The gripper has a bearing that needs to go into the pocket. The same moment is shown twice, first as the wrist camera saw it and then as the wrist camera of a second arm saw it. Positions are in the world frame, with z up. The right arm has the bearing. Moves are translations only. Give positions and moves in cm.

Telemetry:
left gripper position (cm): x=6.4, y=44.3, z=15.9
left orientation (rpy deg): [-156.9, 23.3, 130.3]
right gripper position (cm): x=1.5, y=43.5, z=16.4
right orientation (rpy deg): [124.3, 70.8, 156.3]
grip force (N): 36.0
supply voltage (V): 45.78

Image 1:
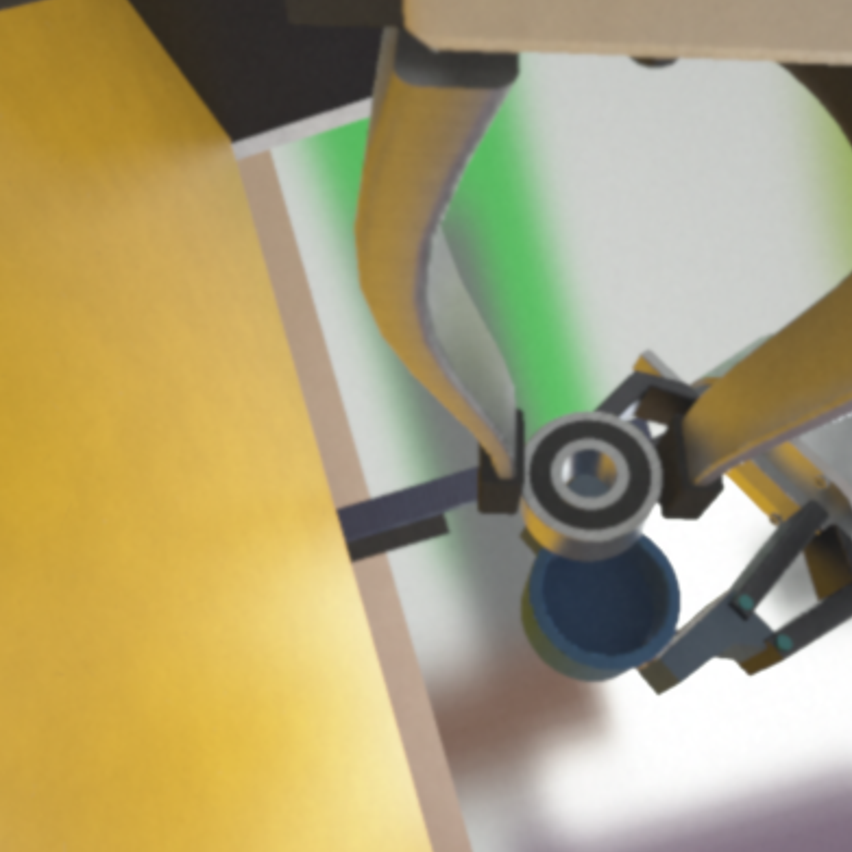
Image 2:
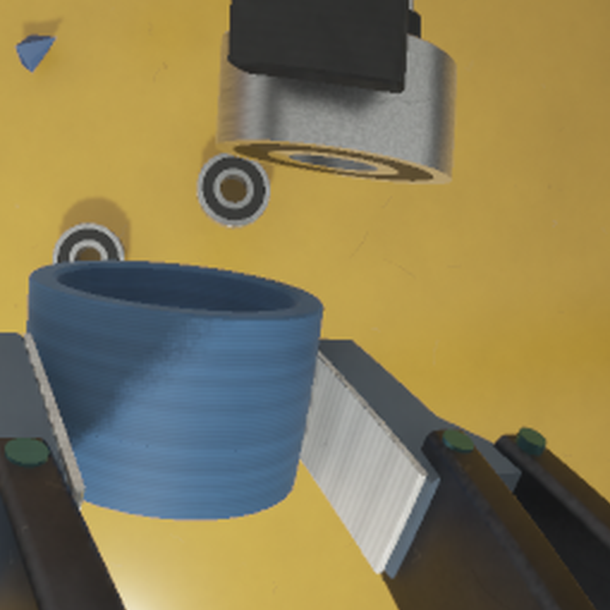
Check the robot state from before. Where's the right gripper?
x=1.5, y=43.5, z=16.4
